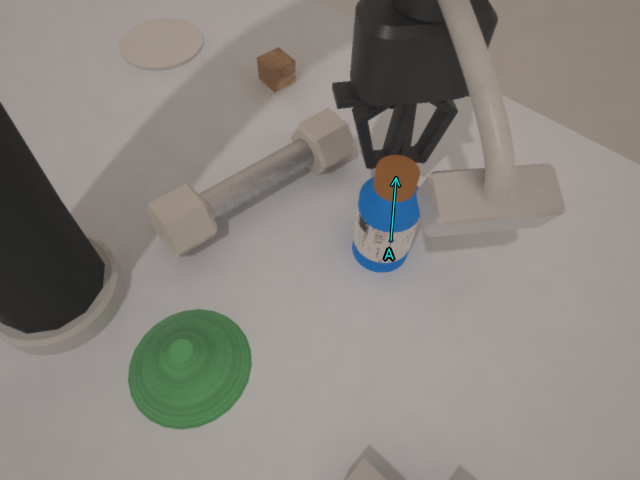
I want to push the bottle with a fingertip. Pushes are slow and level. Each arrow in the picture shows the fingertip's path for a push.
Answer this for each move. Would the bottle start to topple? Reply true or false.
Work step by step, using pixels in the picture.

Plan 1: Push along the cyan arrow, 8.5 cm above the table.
Center of mass: (386, 218)
Path: (390, 240) to (396, 177)
The push is 8.5 cm up, and the edge of the base is 2.2 cm past the center of mass.
Tipping takes table friction over about 0.3, and most tables have more.
Answer: true
